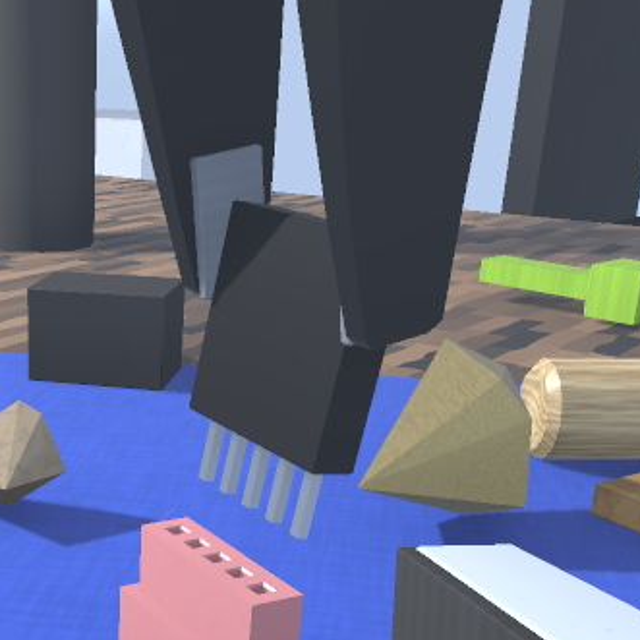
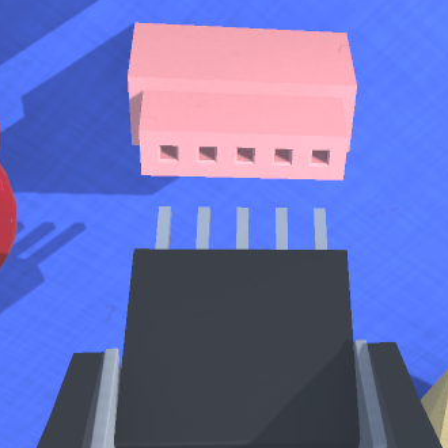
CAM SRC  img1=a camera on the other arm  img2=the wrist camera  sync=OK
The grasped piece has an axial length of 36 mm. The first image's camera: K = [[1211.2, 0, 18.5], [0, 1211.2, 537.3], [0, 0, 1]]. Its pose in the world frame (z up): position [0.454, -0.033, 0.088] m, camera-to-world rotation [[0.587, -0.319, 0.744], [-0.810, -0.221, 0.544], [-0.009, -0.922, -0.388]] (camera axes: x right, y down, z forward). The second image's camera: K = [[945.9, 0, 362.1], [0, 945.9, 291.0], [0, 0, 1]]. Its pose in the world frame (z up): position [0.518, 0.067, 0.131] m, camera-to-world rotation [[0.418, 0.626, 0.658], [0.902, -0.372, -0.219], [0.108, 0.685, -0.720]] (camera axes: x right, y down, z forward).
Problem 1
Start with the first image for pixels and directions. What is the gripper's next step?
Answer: Tilt the grasped piece's rear end 9° left and 4° toward the camera, pivoting on its leading end. Twist it 2° clockwise, as seen from its rear end. Move the grasped piece 0.0037 m left and 0.0022 m toward the camera. Then slide it straight in.
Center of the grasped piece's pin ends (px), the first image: (249,505)
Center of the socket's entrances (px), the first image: (217,557)
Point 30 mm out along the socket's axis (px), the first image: (230,327)
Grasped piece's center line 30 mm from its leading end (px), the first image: (305,270)
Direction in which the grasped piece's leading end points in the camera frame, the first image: [-0.16, 0.93, 0.34]
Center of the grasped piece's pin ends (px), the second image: (242,211)
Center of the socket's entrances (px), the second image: (244,156)
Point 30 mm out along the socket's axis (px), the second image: (249,311)
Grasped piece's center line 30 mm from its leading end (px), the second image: (239,407)
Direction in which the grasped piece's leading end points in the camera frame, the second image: [-0.06, -0.80, 0.60]
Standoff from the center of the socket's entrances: 0.0065 m
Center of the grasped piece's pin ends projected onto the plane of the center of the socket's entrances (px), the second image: (242,181)
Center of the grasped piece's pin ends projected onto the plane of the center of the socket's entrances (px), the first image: (246,552)
